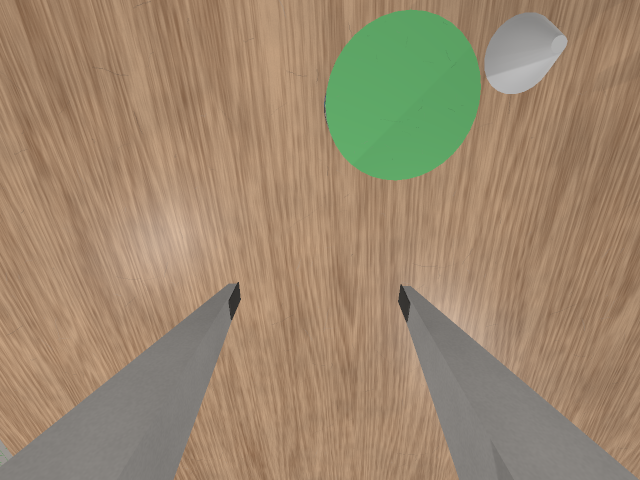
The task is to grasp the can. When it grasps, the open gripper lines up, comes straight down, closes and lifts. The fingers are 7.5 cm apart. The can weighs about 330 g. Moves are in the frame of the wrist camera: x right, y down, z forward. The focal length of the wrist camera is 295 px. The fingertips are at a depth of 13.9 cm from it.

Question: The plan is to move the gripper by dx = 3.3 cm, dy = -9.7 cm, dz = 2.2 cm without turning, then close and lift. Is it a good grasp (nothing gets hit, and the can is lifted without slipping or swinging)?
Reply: Yes
